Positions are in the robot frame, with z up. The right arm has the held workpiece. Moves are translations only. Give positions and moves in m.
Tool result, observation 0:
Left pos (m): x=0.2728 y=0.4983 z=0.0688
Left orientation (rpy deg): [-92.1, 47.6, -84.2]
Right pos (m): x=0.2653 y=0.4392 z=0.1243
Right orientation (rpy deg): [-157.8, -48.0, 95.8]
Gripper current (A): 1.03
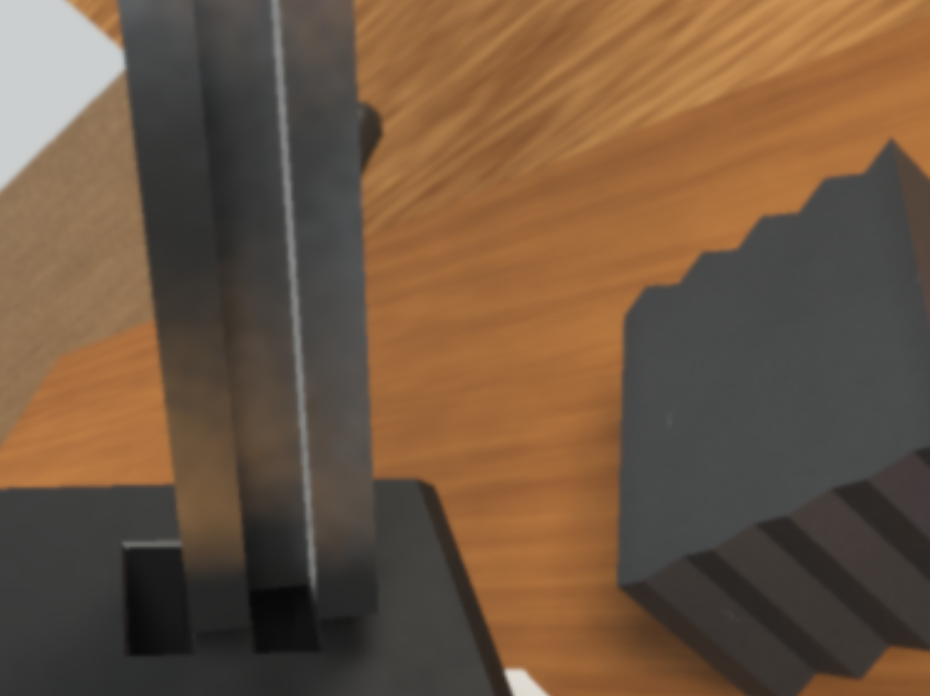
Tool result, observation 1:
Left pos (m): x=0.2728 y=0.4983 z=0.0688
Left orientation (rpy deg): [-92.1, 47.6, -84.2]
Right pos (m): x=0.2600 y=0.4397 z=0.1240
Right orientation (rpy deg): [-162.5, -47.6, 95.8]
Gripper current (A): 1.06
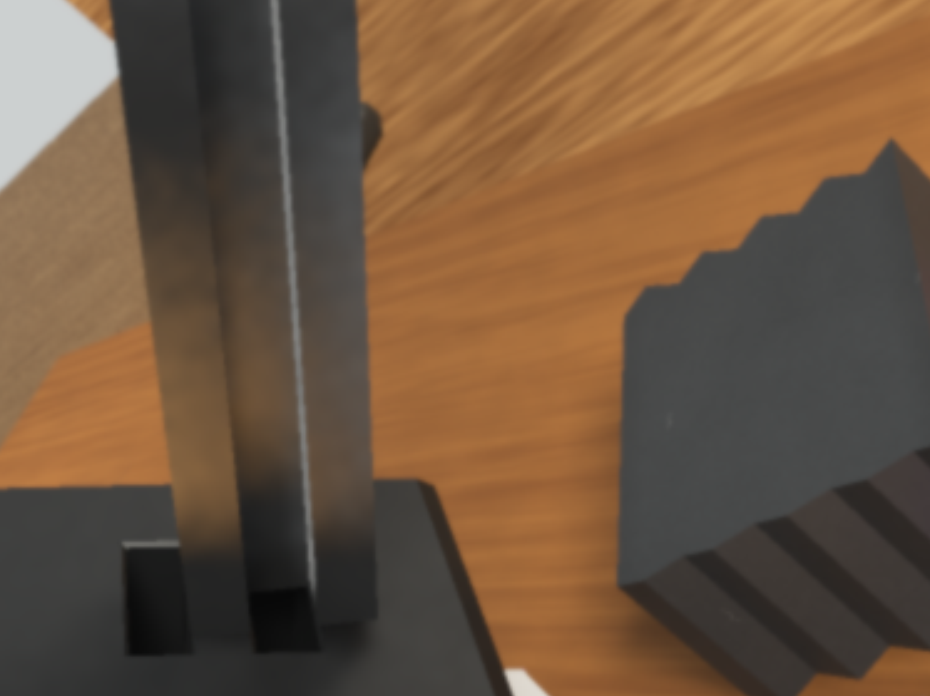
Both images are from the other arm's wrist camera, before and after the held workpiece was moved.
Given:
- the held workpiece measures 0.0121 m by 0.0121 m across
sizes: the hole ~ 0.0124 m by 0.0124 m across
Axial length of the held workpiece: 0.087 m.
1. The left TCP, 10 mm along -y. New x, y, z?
x=0.2728 y=0.4883 z=0.0688

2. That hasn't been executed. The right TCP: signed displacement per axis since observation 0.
x=-0.0053 y=0.0005 z=-0.0003

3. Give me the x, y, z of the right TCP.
x=0.2600 y=0.4397 z=0.1240
